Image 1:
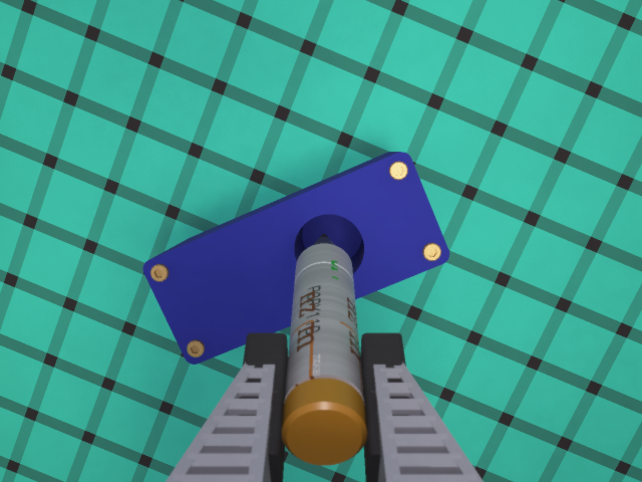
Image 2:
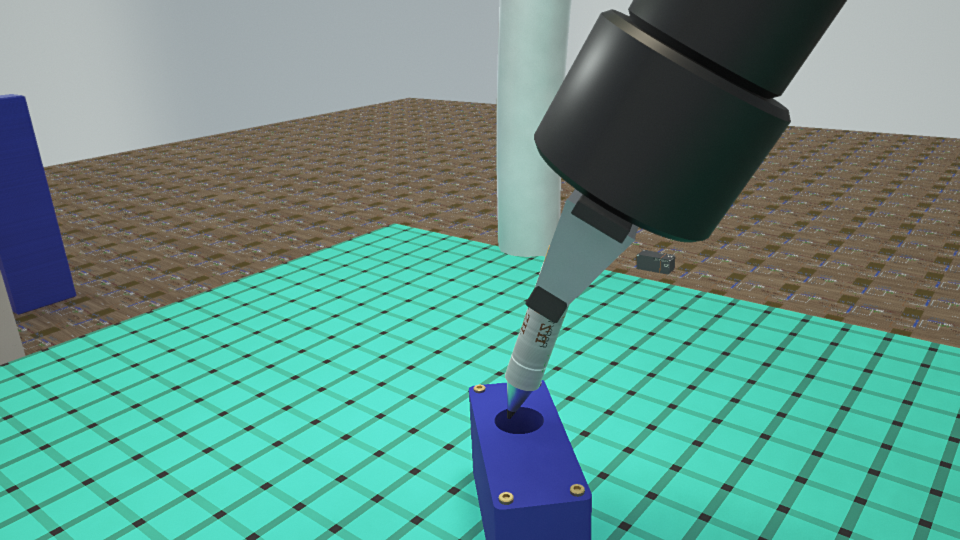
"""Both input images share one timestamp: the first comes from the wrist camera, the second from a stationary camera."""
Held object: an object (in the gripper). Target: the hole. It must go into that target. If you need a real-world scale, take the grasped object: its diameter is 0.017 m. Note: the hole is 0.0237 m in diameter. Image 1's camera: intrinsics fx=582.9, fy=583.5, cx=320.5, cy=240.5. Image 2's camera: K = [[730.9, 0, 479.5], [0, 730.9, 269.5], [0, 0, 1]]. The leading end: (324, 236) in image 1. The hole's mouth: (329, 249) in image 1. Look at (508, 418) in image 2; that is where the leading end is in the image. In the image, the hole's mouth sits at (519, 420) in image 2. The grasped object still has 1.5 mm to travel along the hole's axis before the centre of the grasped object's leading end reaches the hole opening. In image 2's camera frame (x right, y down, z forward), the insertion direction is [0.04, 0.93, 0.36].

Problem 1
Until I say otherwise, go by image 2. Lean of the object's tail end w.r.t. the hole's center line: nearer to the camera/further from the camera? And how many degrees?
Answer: Nearer, 2°

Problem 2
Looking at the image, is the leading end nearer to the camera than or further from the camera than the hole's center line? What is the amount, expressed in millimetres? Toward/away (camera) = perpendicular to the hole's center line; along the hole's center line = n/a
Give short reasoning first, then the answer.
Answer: Leading end at (508, 418), hole at (519, 420)
Gap along the axis ≈ 1.5 mm
Pushed straight in, it lands at (508, 420)
Its miss has a component of 0.5 px nearer to the camera
Scale that way ≈ 1.15 px/mm
Offset = 0.5 / 1.15 = 0.4 mm
Final answer: Nearer, 0.4 mm
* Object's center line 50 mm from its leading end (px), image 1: (324, 322)
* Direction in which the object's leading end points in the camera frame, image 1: [0.00, -0.45, 0.89]
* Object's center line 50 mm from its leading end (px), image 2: (540, 328)
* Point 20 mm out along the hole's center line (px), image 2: (518, 383)
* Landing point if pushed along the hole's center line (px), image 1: (324, 235)
